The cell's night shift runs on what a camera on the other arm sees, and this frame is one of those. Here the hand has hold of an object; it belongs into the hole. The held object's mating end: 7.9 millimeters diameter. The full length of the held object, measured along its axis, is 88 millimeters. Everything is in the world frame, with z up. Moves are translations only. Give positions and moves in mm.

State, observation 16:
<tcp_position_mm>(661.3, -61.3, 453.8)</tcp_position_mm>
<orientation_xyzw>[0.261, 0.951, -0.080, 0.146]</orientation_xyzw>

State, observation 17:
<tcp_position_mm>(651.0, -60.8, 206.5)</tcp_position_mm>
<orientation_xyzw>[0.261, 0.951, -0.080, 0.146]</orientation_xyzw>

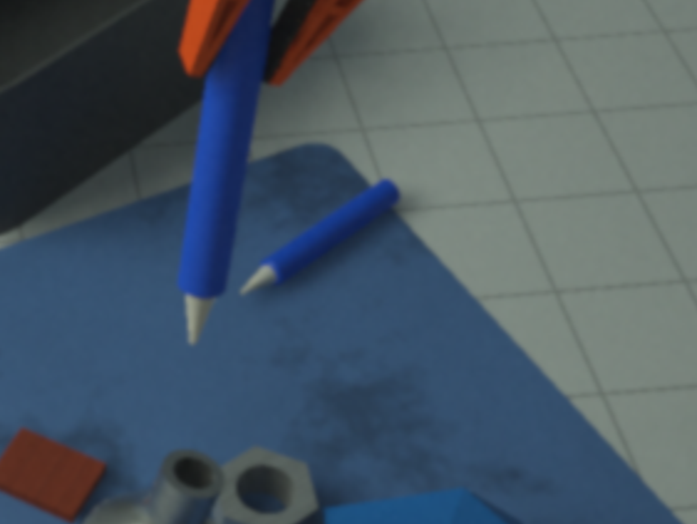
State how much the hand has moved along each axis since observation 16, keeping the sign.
(-10.3, 0.5, -247.3)

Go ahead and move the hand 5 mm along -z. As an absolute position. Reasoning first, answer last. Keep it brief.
Now at (651.0, -60.8, 206.5)
Move by (0.0, 0.0, -5.0)
x: 651.0 + 0.0 = 651.0
y: -60.8 + 0.0 = -60.8
z: 206.5 - 5.0 = 201.5
Final answer: (651.0, -60.8, 201.5)
